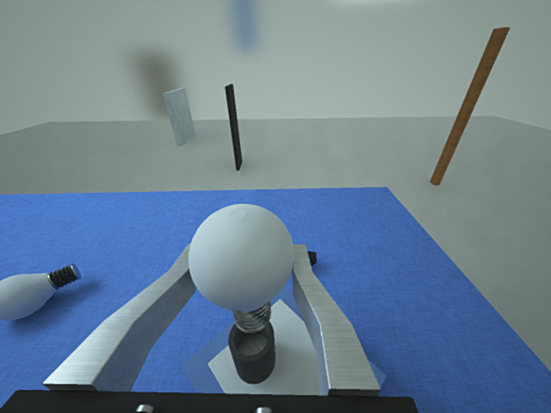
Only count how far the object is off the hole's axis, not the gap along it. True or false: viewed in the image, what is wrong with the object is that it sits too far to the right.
True
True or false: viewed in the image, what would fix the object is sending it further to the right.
False
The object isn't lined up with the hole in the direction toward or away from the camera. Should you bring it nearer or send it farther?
Farther
